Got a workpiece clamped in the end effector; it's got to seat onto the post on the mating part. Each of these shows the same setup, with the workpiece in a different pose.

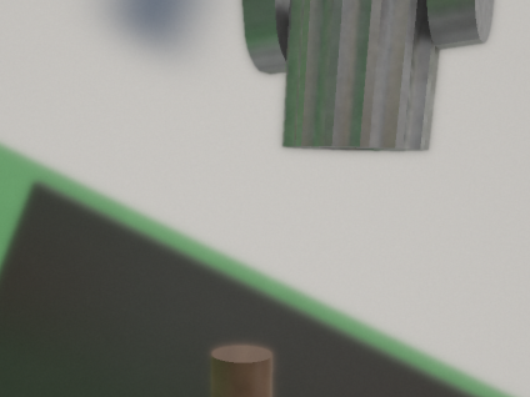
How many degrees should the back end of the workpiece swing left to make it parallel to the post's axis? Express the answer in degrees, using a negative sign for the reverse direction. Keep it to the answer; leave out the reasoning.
2
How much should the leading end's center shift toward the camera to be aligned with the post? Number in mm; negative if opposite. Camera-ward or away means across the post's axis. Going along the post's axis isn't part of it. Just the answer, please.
3.9
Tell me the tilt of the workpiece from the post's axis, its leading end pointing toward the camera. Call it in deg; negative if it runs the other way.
-1
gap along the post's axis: 23.6 mm

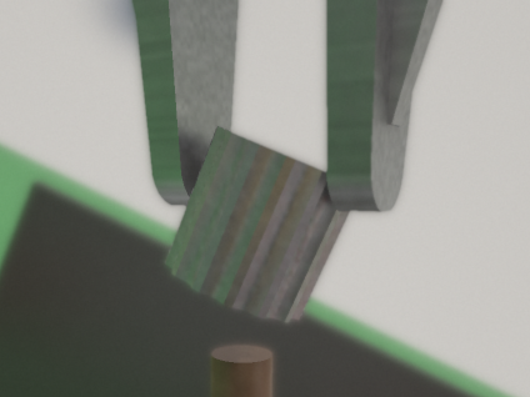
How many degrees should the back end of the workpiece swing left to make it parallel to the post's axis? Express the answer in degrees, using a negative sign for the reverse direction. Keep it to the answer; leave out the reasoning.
22
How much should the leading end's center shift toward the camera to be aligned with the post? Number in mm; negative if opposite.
-2.1
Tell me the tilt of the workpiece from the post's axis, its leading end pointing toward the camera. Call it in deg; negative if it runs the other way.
-4
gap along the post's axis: 8.3 mm

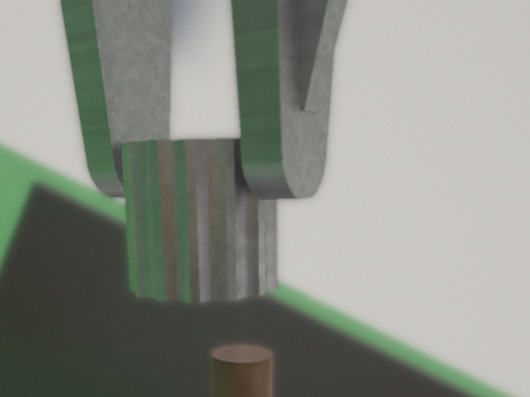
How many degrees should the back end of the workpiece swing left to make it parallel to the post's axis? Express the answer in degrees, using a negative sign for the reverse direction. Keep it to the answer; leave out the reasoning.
-2
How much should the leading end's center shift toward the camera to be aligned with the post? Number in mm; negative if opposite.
-3.0
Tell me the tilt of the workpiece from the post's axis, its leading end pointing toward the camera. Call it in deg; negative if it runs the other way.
-1
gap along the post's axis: 8.6 mm

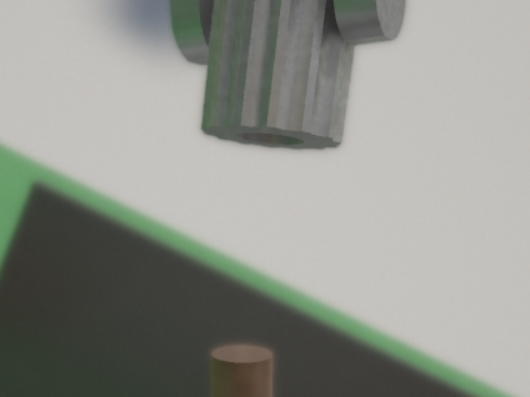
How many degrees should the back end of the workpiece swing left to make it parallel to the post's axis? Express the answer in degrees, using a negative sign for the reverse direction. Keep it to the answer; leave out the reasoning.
6
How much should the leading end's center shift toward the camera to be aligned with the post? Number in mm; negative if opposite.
3.8
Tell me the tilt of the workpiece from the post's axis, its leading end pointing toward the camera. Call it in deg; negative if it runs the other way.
5
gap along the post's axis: 24.9 mm

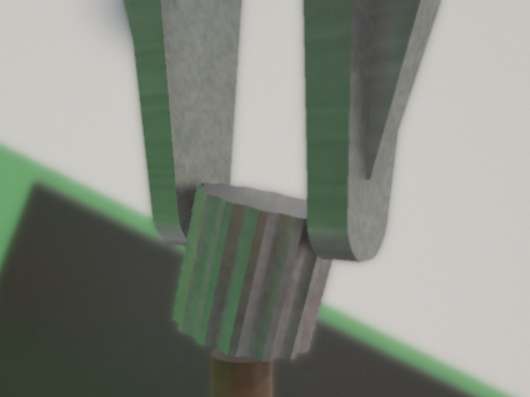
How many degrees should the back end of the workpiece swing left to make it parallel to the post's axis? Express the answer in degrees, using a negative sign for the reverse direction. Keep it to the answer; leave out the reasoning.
12
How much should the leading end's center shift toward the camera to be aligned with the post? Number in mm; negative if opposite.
0.1
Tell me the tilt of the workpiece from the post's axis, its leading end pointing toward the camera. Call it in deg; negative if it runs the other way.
-6
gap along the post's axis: 2.9 mm

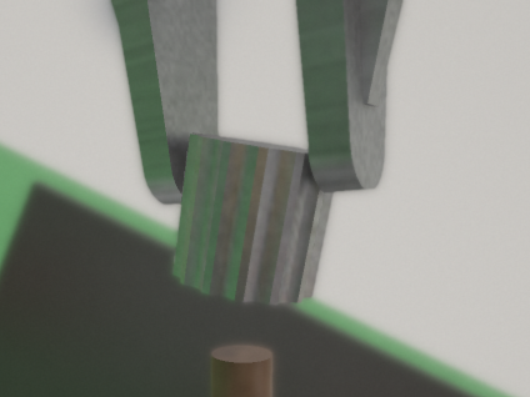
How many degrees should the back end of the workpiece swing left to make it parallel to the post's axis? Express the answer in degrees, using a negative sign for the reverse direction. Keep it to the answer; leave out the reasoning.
8
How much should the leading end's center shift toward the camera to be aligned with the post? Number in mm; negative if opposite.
0.1
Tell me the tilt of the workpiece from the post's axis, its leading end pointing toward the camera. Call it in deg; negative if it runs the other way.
-5
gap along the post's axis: 8.7 mm

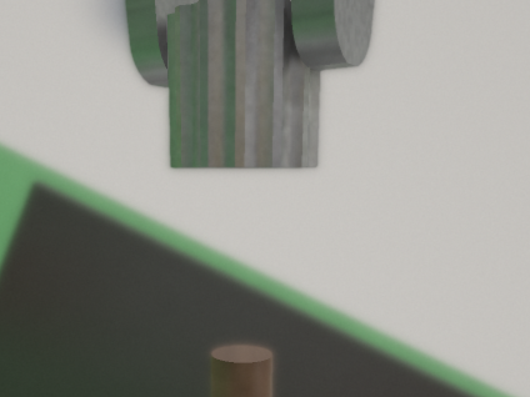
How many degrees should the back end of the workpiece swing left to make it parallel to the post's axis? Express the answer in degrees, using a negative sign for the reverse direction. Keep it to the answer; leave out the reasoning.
0
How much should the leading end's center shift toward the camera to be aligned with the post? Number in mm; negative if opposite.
0.0
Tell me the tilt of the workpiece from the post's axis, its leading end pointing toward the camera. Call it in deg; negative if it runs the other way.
0
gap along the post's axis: 21.5 mm

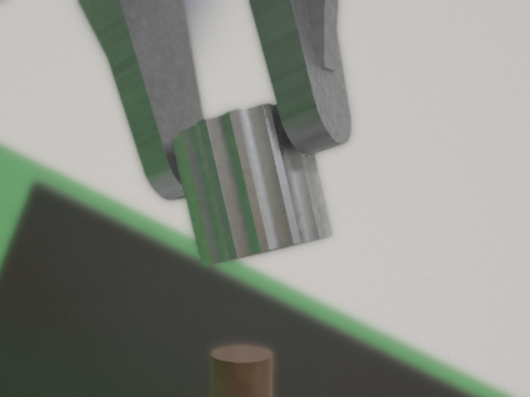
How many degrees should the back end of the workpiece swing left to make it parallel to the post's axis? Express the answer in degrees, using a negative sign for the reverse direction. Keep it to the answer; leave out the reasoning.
-14
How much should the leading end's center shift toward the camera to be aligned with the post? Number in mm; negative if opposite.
4.7
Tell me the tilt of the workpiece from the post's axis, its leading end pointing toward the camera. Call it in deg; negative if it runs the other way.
8
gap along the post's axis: 11.5 mm
